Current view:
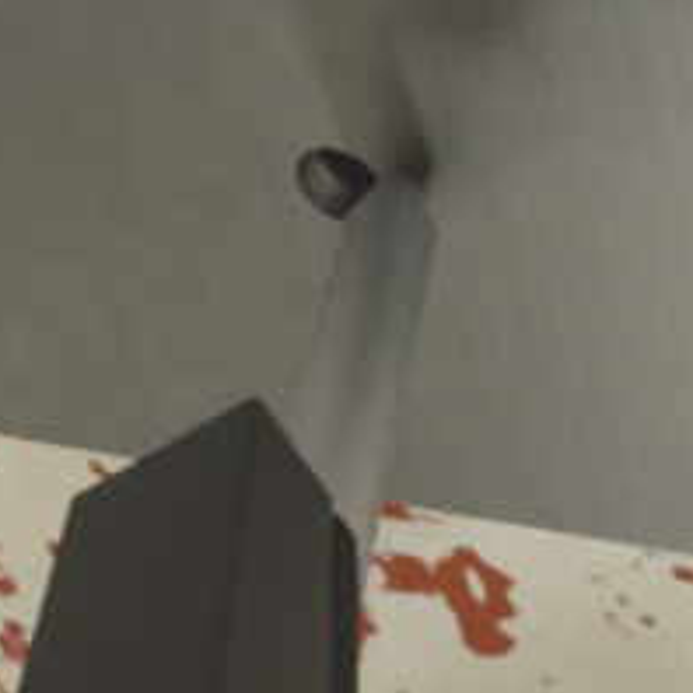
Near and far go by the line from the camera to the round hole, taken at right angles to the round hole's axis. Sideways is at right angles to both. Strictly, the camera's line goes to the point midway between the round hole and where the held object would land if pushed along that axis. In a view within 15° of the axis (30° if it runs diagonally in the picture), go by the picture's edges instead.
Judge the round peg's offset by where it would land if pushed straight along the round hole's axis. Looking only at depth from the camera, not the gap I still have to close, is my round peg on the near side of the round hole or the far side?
It's on the near side.

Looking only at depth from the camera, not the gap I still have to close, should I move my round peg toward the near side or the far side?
Toward the far side.

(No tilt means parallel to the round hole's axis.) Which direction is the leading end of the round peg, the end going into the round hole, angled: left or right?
left

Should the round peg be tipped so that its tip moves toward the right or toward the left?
Its tip should move toward the right.

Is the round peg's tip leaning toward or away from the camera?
It's leaning away from the camera.

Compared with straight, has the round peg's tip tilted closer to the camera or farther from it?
Farther from the camera.

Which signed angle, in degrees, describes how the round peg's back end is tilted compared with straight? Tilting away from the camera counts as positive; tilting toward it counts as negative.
-6°

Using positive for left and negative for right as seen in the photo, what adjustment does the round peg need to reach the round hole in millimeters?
+4 mm

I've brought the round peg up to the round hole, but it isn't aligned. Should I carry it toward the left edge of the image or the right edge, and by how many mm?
The left edge, 4 mm
